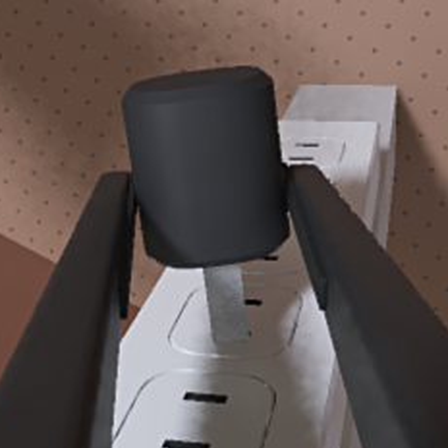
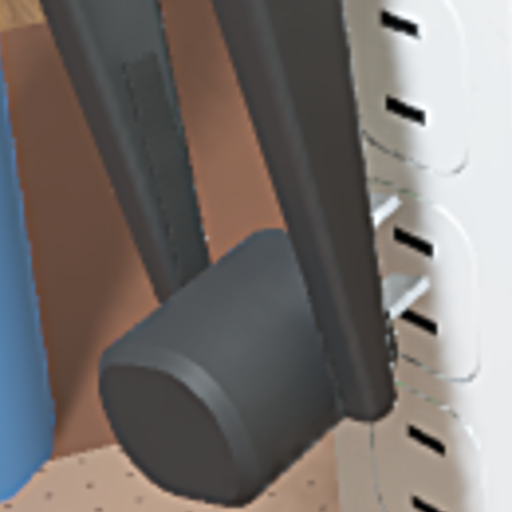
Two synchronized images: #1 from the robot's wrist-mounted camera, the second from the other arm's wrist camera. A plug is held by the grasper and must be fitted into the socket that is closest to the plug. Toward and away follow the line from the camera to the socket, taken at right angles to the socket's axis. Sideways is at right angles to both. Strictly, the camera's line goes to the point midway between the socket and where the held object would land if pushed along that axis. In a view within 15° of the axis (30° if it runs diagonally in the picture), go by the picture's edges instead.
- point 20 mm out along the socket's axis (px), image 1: [233, 220]
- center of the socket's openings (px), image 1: [237, 317]
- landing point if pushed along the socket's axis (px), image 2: [411, 229]
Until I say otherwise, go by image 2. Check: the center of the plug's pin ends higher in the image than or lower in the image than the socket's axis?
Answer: higher
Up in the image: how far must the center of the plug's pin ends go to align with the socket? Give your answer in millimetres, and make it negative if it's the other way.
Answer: -6.3
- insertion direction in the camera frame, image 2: [0.69, -0.34, 0.63]
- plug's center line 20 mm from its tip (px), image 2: [302, 319]
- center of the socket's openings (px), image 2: [415, 281]
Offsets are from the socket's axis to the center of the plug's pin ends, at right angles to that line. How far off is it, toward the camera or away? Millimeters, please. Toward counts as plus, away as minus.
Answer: +5.4 mm
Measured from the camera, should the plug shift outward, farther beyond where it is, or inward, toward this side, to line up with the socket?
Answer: Outward
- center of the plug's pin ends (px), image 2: [397, 238]
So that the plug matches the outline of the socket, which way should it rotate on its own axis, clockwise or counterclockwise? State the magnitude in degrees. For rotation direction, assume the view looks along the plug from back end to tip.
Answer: clockwise, 15°
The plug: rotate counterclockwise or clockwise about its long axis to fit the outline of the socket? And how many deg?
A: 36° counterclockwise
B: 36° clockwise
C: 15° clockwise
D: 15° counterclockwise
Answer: C
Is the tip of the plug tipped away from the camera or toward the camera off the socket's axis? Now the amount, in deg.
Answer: away, 1°
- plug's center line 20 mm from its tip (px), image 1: [215, 221]
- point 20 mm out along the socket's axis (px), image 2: [310, 348]
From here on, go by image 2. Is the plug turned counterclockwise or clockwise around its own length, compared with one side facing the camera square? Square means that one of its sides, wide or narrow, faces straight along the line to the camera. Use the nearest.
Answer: clockwise
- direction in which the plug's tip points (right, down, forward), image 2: [0.61, -0.44, 0.66]
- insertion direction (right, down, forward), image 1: [0.05, 0.94, 0.34]
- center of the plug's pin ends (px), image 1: [229, 326]
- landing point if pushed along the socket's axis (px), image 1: [229, 339]
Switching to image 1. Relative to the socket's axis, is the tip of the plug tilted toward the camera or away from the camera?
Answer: toward
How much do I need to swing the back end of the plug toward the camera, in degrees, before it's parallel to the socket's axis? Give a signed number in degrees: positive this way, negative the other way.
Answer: 6
